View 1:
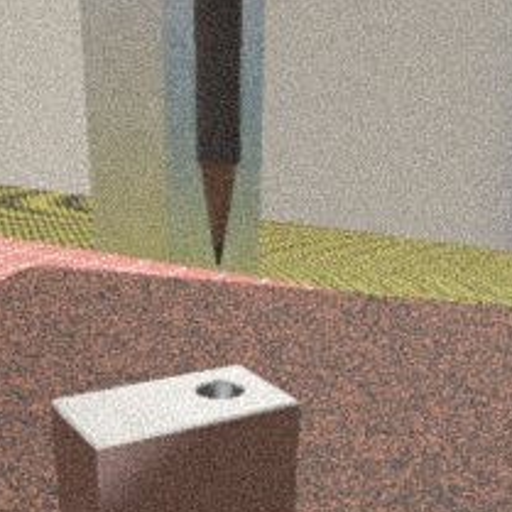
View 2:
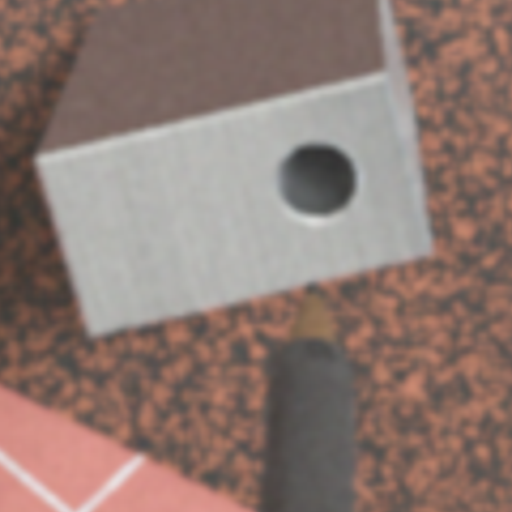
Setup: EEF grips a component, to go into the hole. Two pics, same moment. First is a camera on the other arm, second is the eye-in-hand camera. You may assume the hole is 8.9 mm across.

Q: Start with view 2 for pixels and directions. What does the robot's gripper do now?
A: It's lined up and straight, so slide it straight in.
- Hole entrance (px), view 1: [219, 389]
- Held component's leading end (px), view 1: [218, 265]
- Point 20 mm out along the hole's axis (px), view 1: [220, 284]
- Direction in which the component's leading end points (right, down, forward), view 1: [-0.04, 0.91, 0.41]
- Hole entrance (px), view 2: [317, 182]
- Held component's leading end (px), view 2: [312, 284]
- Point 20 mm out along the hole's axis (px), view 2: [317, 264]
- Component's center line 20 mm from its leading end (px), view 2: [309, 392]
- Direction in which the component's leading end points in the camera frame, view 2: [-0.05, -0.19, 0.98]
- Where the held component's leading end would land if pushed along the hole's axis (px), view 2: [313, 186]
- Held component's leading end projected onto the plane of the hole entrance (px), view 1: [218, 390]

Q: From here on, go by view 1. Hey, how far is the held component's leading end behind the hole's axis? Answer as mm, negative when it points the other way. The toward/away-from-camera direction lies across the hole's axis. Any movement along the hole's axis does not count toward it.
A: -0.6
